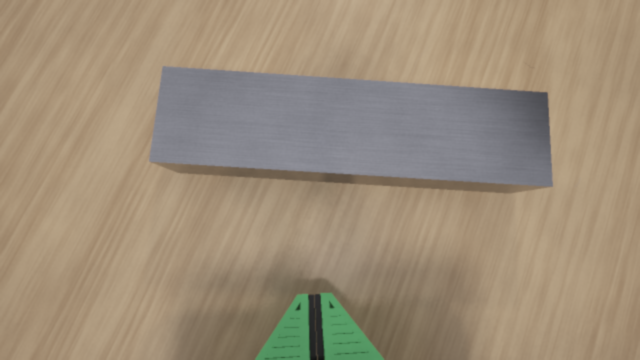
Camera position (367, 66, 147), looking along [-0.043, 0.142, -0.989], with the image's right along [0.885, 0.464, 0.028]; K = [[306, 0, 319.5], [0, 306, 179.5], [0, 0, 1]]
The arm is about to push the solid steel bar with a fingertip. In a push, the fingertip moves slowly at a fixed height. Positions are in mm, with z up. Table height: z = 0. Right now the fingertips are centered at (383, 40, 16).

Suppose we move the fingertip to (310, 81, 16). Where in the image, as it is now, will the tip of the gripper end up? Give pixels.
(212, 134)

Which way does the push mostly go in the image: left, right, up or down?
up

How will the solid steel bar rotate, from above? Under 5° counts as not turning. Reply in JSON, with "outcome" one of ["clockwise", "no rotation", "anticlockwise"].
{"outcome": "clockwise"}

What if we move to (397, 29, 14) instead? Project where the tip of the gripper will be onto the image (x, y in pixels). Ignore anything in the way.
(333, 339)
